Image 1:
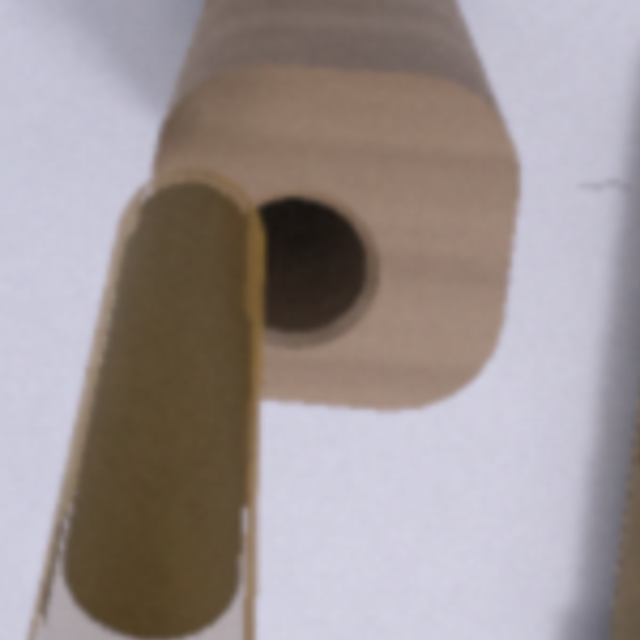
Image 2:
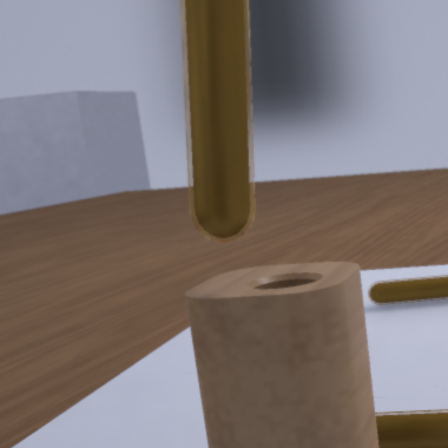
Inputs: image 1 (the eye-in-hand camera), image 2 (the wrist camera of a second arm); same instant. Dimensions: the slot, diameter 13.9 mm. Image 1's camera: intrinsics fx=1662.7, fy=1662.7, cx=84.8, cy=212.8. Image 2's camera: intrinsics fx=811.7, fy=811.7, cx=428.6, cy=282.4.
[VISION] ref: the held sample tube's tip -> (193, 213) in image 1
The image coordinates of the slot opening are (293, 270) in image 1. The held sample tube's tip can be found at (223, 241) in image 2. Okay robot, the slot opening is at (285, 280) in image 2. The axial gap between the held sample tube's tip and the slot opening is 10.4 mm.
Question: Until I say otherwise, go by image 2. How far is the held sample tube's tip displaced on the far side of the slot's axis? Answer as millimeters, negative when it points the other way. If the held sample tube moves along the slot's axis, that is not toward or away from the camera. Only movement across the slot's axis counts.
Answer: -5.7
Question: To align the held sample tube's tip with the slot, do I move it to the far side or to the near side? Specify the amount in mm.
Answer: 5.7 mm to the far side
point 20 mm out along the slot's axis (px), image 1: (289, 352)
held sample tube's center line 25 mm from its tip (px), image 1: (177, 347)
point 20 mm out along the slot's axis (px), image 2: (273, 185)
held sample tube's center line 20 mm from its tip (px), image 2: (219, 138)
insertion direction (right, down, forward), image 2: [0.09, 0.98, 0.20]
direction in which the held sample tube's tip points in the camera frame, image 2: [-0.01, 0.98, 0.18]
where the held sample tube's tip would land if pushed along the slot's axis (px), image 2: (231, 292)
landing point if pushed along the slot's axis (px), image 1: (201, 178)
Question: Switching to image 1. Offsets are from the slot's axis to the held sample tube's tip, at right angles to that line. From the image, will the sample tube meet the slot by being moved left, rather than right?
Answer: No
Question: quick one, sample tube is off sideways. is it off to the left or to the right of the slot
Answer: to the left
